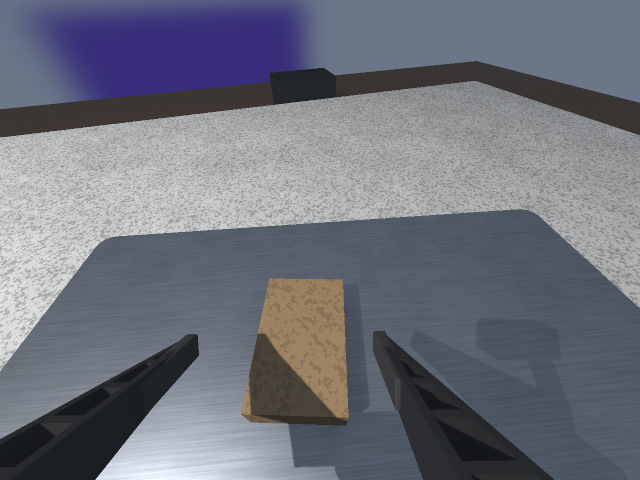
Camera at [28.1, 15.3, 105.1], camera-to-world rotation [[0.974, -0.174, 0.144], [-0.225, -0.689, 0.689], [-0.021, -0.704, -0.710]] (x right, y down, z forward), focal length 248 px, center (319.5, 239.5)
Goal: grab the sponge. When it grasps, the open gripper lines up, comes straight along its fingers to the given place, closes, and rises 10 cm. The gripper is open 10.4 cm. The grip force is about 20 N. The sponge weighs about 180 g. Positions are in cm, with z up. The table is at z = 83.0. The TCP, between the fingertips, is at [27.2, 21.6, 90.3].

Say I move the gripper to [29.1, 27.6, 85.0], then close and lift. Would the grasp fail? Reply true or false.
false

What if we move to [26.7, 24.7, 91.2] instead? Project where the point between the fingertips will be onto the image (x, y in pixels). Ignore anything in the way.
[271, 293]

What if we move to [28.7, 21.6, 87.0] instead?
[312, 357]

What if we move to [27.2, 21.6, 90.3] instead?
[285, 343]

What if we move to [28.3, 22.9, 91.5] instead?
[297, 310]

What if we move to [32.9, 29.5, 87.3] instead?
[338, 260]

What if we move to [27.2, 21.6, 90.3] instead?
[285, 343]

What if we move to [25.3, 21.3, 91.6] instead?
[249, 348]
